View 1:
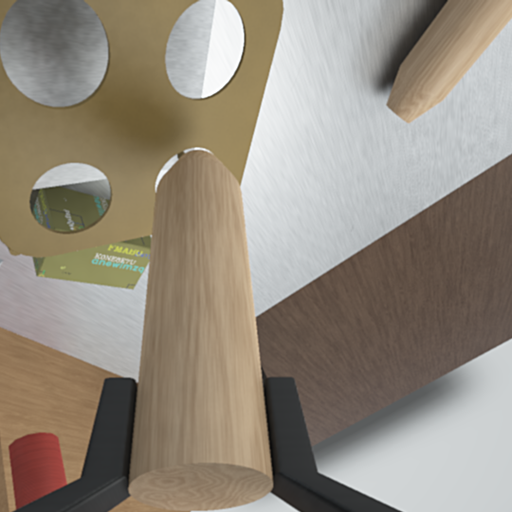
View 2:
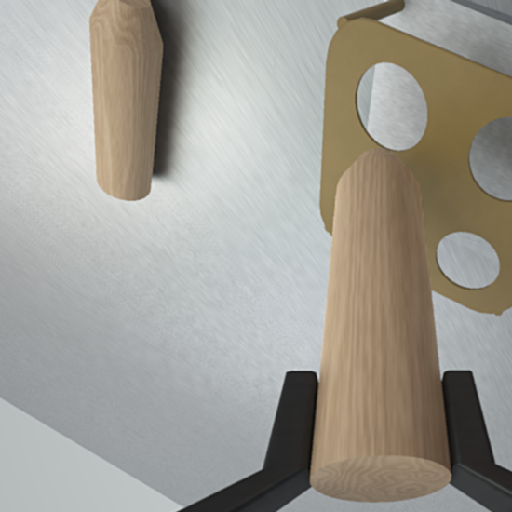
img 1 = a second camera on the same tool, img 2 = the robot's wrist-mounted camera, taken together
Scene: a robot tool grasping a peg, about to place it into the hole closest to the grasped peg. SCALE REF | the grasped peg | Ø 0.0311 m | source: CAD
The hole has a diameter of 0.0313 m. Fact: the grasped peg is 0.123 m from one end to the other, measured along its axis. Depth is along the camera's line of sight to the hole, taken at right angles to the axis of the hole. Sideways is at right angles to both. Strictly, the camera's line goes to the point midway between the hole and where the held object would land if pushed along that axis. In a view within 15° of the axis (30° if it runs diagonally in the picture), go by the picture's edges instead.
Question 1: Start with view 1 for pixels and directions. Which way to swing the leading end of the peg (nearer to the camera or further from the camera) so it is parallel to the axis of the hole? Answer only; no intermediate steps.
nearer

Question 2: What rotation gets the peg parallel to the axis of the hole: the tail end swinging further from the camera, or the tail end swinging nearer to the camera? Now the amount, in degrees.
further, 20°

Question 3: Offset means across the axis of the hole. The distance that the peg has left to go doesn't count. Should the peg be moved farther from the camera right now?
Yes

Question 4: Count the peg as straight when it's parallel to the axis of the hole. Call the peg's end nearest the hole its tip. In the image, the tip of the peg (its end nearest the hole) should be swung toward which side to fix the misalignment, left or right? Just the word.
left

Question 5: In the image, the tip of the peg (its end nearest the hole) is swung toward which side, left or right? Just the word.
right
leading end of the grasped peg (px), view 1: x=199, y=171
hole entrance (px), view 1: x=188, y=182
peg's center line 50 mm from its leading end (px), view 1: x=199, y=260
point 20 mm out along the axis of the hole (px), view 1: x=210, y=210
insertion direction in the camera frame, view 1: [-0.51, -0.76, 0.41]
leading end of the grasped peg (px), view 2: x=378, y=169
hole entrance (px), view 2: x=390, y=110
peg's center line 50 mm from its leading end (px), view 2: x=379, y=256
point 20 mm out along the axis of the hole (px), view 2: x=365, y=127
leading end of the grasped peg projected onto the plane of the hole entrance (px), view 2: x=395, y=154
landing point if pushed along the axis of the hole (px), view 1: x=180, y=149
